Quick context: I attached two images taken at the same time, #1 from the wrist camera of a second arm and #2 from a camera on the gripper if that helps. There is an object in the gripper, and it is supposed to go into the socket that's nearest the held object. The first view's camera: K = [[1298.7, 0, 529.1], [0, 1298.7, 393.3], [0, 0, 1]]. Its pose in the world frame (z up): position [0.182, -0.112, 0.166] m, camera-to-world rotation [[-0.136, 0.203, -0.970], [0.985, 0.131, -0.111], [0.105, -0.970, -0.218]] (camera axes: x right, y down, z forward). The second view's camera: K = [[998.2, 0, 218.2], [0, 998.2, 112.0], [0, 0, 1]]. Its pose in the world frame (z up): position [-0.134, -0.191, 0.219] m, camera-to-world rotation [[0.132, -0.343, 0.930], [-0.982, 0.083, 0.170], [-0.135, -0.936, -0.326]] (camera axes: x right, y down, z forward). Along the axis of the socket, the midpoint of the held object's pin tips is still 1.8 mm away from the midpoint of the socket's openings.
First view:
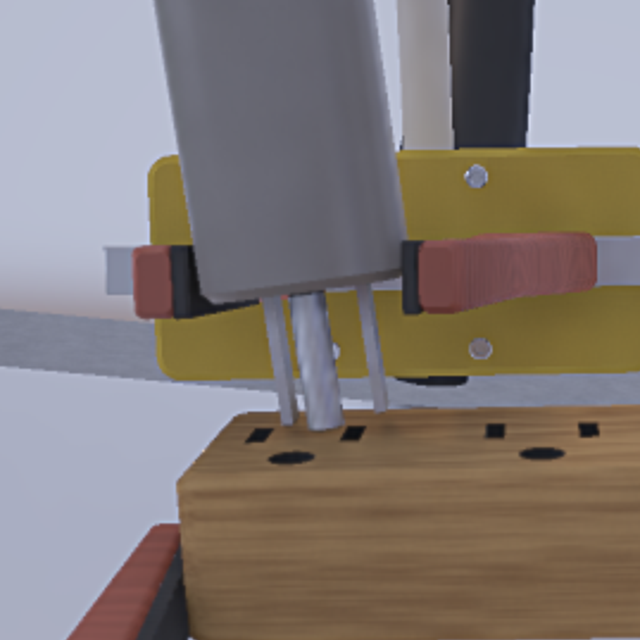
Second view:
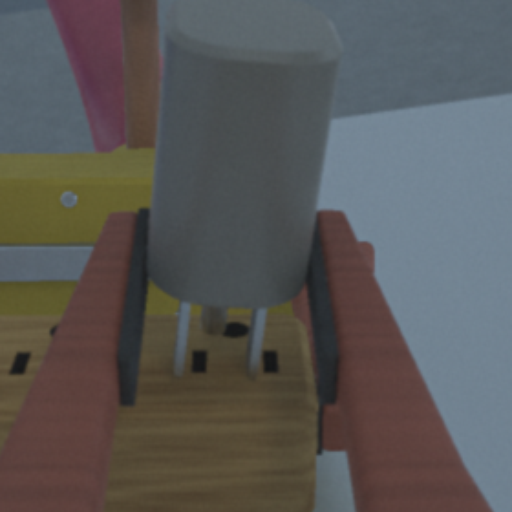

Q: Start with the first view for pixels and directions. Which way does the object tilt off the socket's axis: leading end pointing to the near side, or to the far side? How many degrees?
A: 7° to the near side
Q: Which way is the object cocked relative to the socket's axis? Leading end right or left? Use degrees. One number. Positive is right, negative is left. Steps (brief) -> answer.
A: Leading end at [332, 423]
50 mm back along its center line: [274, 45]
If it were straight, that would be at [309, 38]
The difference has a component of 35.9 px left
At about 7.95 px/mm, that's 35.9 / 7.95 = 4.5 mm
Its rear end leans asin(4.5 / 50) = 5° that way, so its leading end points right
Answer: 5
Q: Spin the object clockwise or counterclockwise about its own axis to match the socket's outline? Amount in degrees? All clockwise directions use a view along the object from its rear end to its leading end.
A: 3° clockwise
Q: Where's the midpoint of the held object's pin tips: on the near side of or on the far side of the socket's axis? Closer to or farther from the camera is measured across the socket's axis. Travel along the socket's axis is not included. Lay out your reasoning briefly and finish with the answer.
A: The first view: leading end at [332, 423], socket at [299, 445]
The second view: leading end at [213, 349], socket at [234, 346]
Let g be the gap along the axis, d the offset away from the first view's camera, and s the offset to the right in the first view
s ≈ 4.5 mm
In the first view it looks 2.6 mm out along the axis: 0.96 g + 0.27 d = 2.6
In the second view it looks -0.6 mm out along the axis: 0.86 g - 0.51 d - 0.1 s = -0.6
Solving: g = 1.8 mm, d = 3.3 mm
Answer: Far side
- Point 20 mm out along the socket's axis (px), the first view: [289, 295]
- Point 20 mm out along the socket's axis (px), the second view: [234, 247]
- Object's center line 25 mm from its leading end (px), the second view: [228, 229]
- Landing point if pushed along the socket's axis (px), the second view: [213, 358]
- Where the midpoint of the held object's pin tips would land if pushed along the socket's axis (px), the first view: [333, 436]
